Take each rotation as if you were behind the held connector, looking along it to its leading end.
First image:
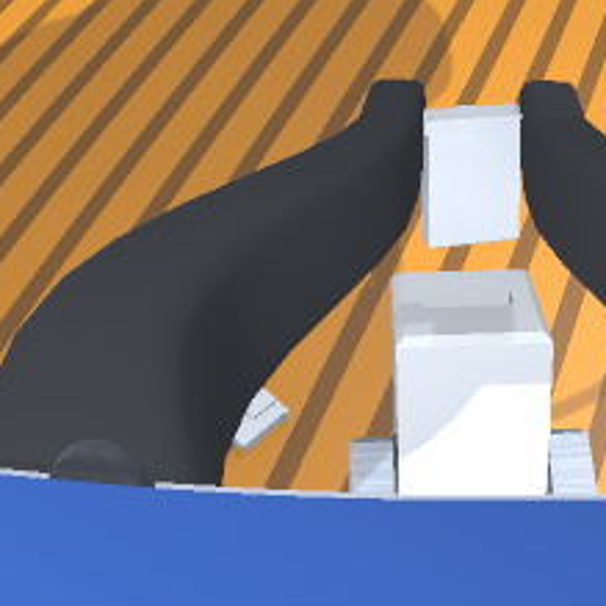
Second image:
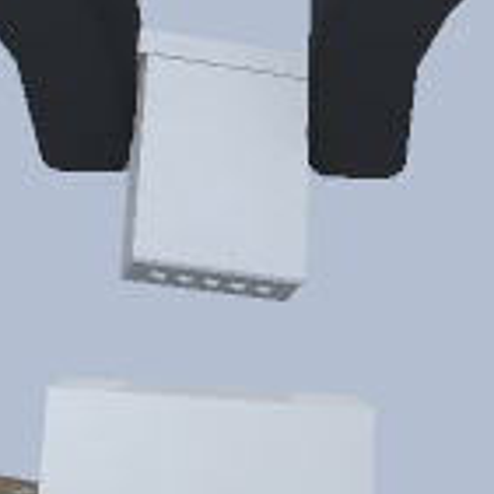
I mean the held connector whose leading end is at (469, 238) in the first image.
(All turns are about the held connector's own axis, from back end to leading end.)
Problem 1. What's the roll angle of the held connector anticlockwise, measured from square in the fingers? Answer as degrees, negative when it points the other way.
16.4
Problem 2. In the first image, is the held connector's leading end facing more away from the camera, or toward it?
Away
